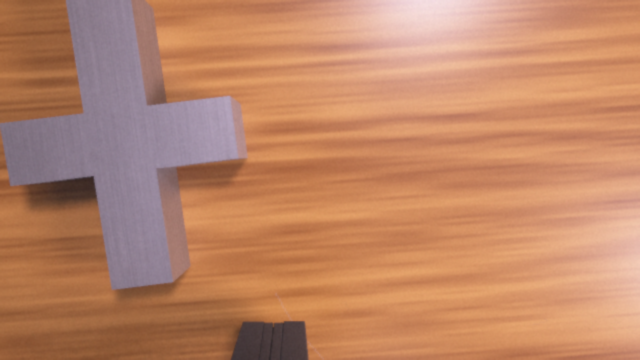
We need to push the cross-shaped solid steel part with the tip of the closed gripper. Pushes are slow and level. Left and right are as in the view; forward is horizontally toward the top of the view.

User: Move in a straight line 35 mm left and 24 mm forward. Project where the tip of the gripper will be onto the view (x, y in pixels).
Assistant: (144, 252)

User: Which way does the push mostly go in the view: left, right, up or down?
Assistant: left

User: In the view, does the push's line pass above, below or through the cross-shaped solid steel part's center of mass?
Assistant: Below it

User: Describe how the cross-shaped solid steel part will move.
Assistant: It slides, and turns clockwise by about 20° (seen from above).

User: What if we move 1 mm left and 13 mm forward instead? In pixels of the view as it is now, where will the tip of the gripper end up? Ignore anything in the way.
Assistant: (269, 292)
